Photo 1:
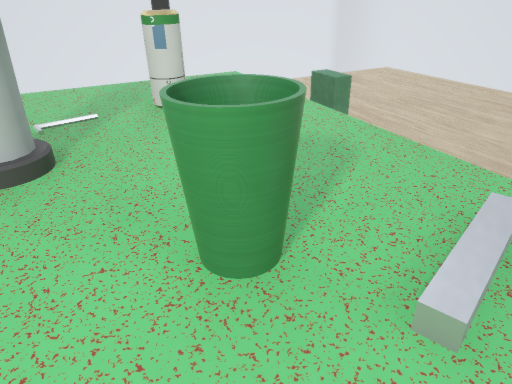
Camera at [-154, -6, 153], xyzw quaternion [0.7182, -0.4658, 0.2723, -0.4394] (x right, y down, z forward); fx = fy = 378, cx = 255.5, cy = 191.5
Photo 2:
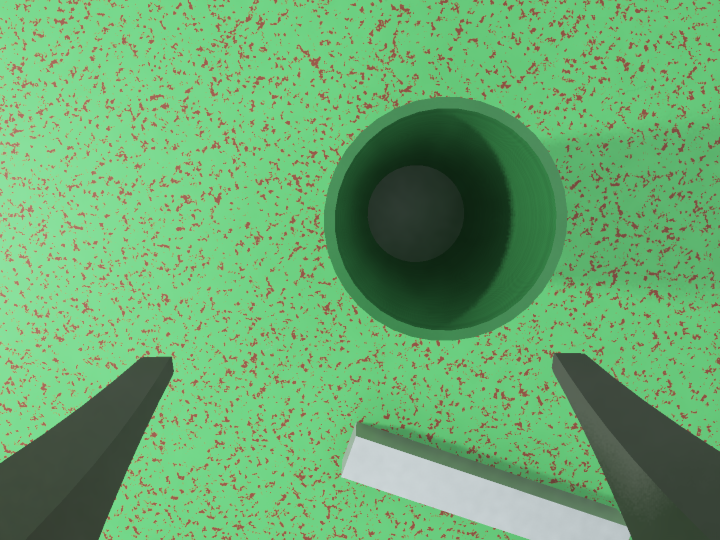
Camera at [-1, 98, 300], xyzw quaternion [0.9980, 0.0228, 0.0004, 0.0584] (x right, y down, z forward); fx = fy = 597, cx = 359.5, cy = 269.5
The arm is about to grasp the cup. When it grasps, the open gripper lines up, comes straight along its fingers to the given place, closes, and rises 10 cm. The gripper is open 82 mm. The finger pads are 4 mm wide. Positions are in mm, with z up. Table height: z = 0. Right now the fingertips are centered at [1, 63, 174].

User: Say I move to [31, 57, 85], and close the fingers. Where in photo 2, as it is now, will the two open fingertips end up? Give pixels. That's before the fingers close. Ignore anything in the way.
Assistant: [329, 315] and [553, 313]

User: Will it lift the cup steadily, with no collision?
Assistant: No

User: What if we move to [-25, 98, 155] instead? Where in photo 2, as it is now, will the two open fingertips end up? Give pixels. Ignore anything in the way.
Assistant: [92, 194] and [431, 191]

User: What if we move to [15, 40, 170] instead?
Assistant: [237, 458] and [598, 455]

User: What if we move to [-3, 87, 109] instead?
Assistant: [223, 233] and [479, 231]

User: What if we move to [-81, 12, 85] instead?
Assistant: [26, 421] and [244, 420]

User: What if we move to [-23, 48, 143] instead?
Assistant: [116, 380] and [420, 378]

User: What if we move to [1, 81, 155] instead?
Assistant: [198, 270] and [533, 267]

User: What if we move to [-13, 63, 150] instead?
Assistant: [145, 335] and [466, 332]
